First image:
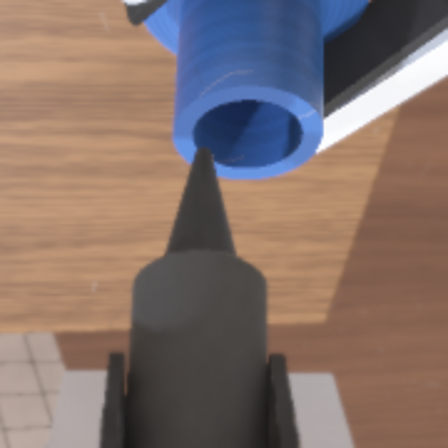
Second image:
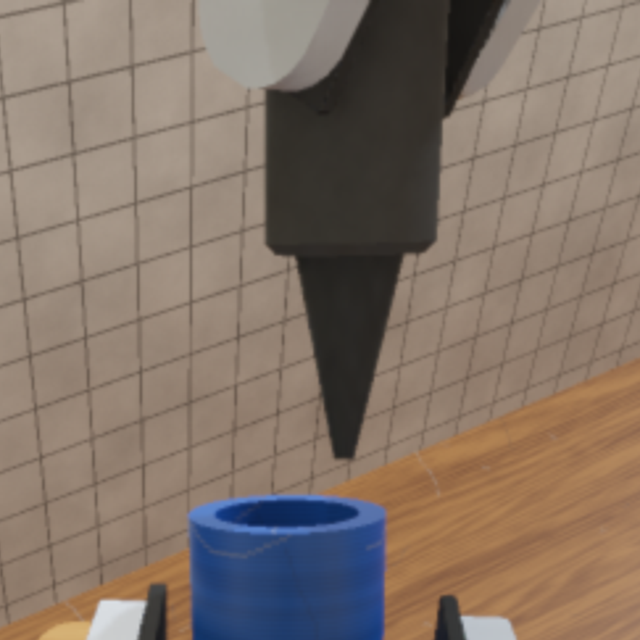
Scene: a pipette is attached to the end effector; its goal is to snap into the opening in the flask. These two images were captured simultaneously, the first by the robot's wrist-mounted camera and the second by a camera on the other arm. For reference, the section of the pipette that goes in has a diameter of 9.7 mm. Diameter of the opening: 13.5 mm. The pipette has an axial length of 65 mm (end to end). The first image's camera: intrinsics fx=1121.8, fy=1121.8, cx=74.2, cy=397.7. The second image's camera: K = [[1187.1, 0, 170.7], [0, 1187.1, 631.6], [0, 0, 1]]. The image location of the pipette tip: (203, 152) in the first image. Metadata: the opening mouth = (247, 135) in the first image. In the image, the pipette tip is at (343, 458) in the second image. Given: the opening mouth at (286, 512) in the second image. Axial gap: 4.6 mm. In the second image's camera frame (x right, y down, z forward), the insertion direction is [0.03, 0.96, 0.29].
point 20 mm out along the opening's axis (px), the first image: (243, 275)
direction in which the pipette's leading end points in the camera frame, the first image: [0.07, -0.90, 0.44]
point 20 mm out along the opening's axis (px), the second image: (285, 289)
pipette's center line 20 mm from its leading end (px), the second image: (350, 233)
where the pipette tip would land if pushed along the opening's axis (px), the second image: (343, 506)
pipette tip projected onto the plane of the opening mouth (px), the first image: (204, 121)
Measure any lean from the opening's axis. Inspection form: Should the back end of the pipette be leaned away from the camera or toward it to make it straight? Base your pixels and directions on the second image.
The back end should be leaned 2° away from the camera.
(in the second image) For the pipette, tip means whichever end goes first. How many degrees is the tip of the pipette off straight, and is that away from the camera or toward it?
2°, away from the camera
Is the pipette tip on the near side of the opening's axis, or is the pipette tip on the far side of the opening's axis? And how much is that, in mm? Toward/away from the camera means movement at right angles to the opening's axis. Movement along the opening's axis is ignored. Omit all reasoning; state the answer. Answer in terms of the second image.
2.6 mm to the far side
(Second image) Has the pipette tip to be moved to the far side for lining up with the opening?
no
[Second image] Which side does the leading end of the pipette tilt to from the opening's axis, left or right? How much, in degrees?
1° left
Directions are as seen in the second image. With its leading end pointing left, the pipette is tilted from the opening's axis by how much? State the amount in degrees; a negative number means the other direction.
1
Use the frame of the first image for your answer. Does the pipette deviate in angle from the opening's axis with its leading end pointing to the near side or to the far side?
far side
